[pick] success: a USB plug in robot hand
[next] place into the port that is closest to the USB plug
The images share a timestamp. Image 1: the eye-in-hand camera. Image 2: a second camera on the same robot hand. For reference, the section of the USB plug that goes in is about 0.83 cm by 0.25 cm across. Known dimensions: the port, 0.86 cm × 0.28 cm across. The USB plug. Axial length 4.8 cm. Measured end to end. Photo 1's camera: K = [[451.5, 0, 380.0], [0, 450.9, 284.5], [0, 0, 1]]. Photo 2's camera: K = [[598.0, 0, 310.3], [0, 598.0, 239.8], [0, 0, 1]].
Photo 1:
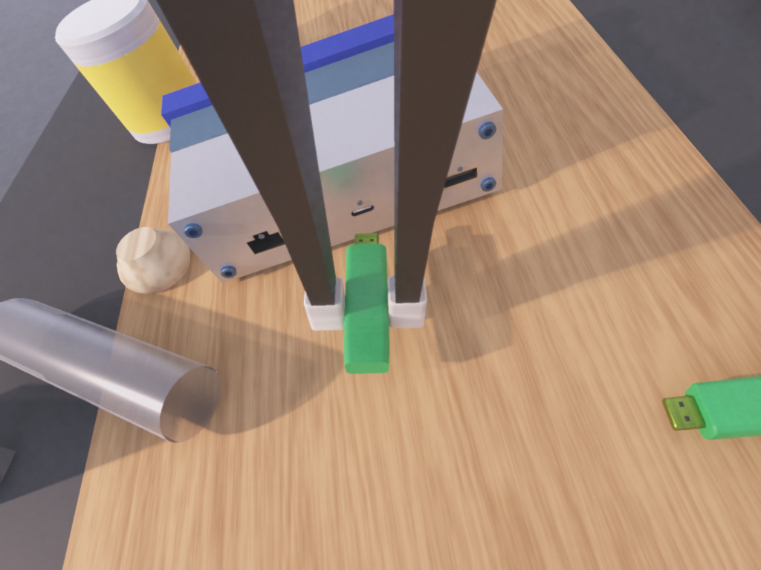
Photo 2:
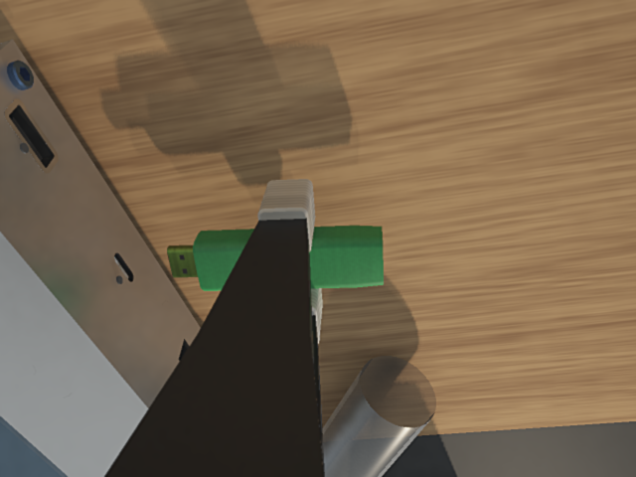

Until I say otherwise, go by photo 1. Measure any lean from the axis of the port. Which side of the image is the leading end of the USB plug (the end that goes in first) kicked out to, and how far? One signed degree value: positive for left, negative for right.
-12.9°
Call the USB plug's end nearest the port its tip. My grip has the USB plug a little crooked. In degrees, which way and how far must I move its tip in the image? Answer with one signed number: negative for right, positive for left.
12.9°
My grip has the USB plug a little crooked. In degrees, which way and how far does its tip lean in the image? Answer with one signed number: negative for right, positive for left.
-12.9°
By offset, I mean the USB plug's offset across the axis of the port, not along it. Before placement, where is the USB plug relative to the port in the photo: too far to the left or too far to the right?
It's too far to the left.
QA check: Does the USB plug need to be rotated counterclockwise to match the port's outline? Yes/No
Yes
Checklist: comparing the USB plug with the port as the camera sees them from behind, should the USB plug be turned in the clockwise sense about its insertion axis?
No
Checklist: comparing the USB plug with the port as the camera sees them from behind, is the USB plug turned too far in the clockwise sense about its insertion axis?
Yes
